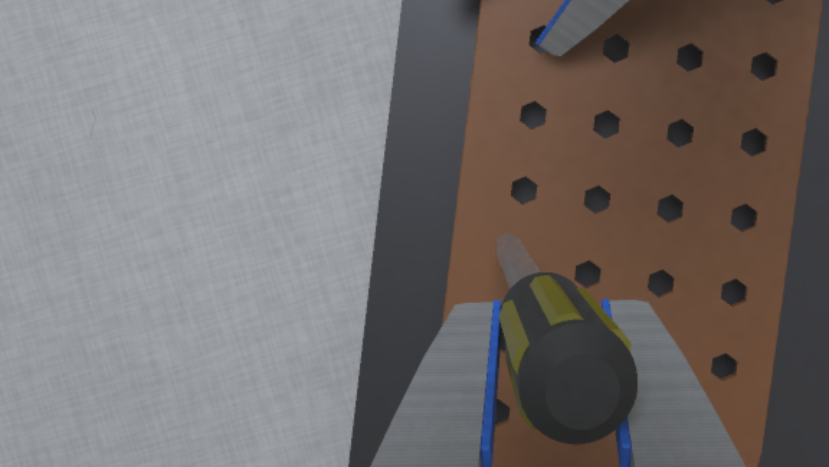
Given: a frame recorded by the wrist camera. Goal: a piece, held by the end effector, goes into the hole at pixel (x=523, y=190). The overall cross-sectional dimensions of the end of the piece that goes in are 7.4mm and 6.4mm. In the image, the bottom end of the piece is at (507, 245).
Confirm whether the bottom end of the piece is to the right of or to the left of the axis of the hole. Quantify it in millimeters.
4.4 mm left
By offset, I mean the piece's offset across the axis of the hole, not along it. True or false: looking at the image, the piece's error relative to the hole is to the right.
False
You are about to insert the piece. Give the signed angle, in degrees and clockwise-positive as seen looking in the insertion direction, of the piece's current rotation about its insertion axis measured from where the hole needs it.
-8°
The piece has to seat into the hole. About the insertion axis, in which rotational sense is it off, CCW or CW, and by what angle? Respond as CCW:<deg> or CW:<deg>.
CCW:8
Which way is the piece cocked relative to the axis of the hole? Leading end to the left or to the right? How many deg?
8° left
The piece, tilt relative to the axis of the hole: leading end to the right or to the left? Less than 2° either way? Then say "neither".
Left
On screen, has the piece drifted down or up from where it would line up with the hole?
Down
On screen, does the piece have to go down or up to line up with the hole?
Up
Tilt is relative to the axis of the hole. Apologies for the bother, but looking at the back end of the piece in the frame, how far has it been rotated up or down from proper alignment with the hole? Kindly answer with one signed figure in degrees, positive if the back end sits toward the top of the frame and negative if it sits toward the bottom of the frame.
+2°
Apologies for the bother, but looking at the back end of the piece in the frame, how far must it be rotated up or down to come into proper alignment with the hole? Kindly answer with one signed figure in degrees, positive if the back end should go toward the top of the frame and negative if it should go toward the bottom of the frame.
-2°
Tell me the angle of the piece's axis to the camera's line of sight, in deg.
10
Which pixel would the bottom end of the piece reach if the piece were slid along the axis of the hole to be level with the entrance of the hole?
(507, 243)
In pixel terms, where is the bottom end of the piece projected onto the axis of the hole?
(523, 192)
